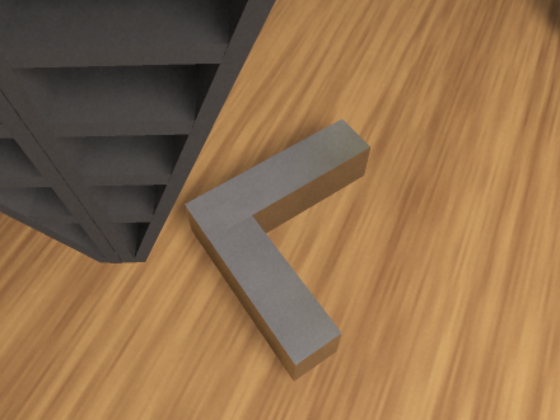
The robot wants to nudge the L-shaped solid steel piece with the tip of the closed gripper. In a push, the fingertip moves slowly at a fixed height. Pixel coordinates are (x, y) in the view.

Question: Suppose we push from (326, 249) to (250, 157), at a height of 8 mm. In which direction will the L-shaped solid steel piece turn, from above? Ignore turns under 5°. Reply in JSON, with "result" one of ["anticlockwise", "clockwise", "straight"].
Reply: {"result": "anticlockwise"}
